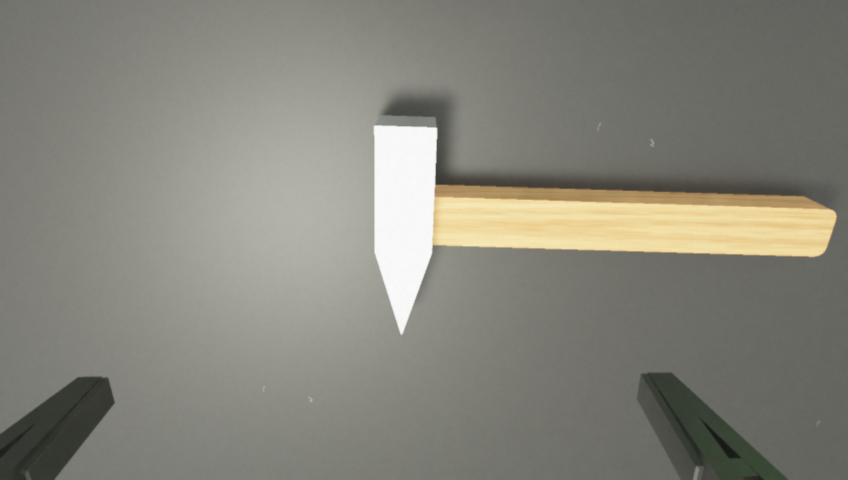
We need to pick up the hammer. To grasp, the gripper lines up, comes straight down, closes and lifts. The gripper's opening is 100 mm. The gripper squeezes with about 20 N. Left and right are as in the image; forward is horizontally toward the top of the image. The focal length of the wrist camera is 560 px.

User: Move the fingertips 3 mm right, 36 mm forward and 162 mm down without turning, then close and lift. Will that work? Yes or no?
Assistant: No
